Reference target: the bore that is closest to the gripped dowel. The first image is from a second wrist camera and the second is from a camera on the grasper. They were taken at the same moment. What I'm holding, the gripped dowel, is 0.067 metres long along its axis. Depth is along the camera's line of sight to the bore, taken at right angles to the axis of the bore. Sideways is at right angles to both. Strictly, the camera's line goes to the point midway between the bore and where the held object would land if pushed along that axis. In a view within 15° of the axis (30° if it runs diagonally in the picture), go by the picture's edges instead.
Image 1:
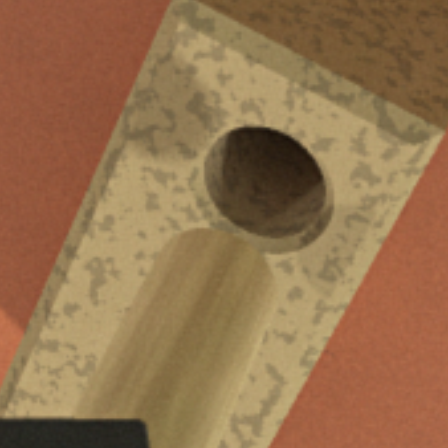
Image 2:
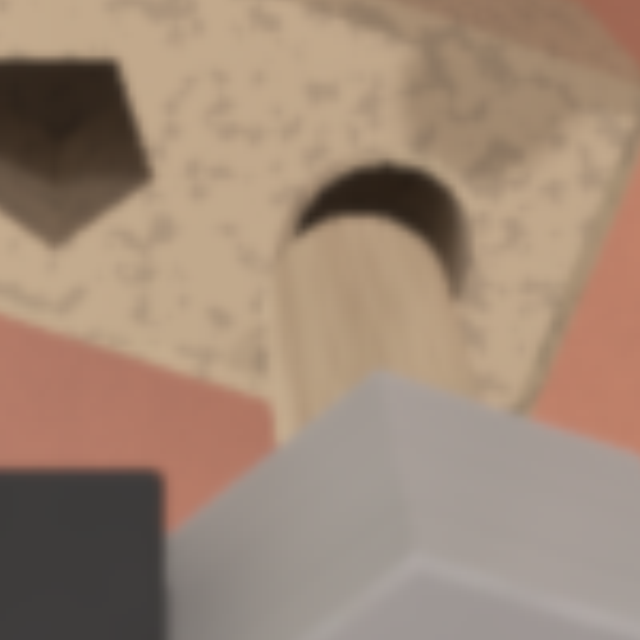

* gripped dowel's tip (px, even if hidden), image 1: (218, 276)
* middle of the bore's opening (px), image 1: (260, 187)
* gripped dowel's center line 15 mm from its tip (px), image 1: (172, 373)
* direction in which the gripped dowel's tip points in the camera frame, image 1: [0.39, -0.35, 0.85]
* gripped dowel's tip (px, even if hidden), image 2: (354, 301)
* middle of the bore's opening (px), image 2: (384, 255)
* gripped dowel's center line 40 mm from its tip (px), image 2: (407, 563)
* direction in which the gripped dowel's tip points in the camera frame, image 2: [0.01, -0.44, 0.90]
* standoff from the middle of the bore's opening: 12 mm
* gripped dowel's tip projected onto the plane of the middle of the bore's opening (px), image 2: (339, 250)
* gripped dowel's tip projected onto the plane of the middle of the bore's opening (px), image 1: (254, 214)

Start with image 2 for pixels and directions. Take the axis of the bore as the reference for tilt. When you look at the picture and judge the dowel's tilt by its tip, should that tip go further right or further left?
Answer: The tip should go further left.

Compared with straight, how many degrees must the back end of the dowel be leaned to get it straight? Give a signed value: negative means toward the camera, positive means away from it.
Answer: -2°

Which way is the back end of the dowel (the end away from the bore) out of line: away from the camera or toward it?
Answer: Away from the camera

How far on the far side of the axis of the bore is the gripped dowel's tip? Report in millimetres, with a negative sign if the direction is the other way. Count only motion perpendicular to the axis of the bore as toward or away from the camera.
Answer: -1
